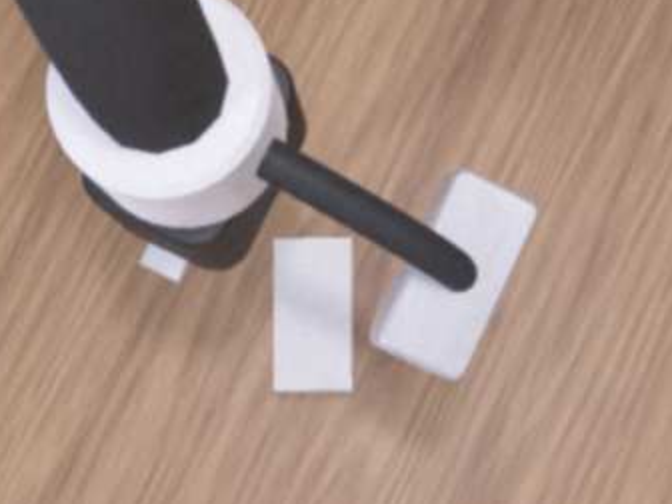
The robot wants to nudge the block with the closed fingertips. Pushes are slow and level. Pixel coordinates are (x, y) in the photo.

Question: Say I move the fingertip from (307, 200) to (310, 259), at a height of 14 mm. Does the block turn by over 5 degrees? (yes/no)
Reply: no

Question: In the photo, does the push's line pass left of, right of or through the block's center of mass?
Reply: Through it

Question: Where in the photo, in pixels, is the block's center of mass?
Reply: (314, 316)
